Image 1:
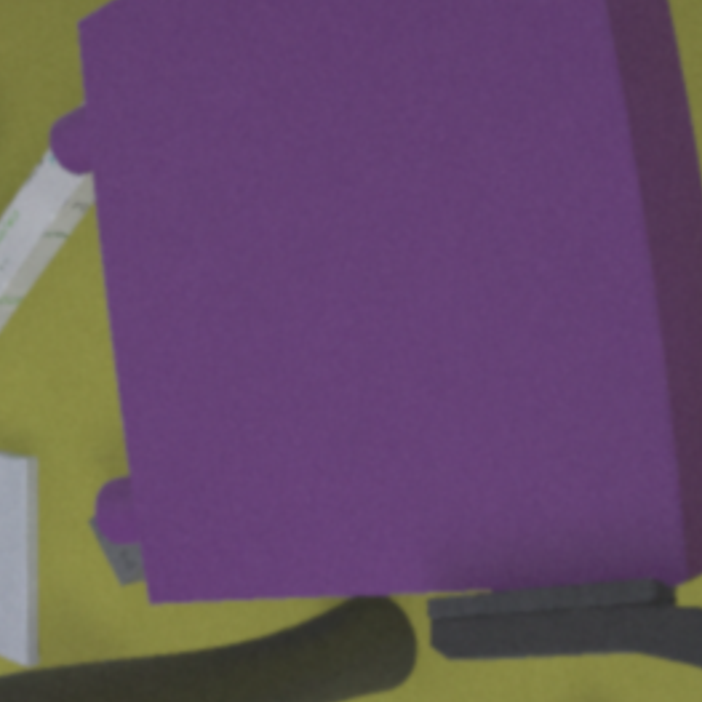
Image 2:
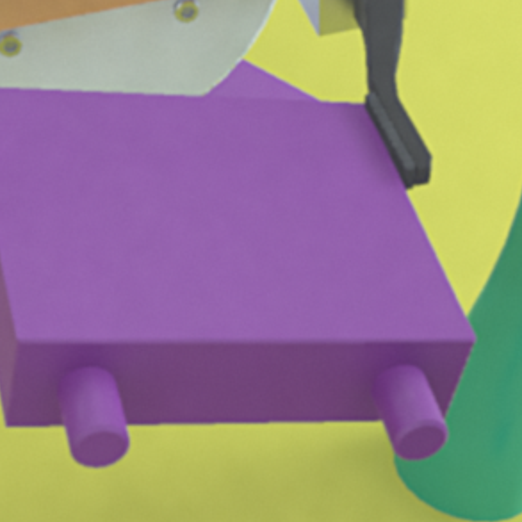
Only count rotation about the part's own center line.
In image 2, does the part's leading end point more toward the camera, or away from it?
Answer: Toward
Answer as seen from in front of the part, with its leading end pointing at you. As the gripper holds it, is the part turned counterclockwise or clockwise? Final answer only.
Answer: Clockwise
